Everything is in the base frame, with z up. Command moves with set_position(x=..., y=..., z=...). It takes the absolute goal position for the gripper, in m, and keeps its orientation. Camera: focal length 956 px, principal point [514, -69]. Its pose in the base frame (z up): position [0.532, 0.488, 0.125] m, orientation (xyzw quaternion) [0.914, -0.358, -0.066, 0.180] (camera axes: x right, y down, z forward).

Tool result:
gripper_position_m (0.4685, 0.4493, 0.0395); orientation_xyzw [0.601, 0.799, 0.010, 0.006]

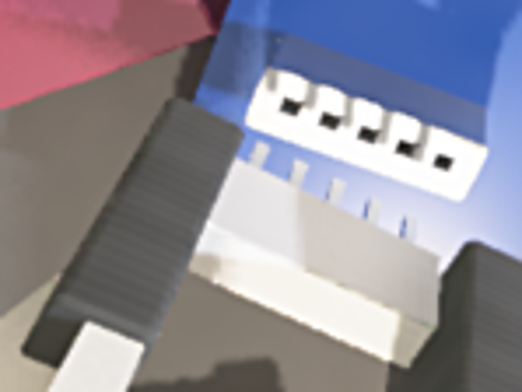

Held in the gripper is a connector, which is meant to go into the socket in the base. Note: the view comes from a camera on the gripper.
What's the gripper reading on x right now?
0.4685 m
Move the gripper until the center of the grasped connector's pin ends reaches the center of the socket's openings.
set_position(x=0.4737, y=0.4500, z=0.0350)
